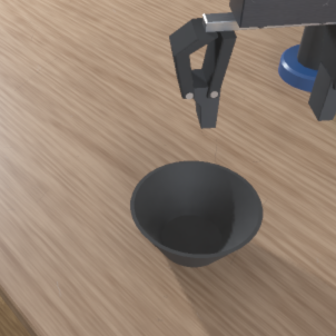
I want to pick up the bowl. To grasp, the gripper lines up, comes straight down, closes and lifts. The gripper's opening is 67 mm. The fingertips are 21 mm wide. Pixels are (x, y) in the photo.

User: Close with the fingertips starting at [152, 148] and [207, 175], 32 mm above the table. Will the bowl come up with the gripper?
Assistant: No.
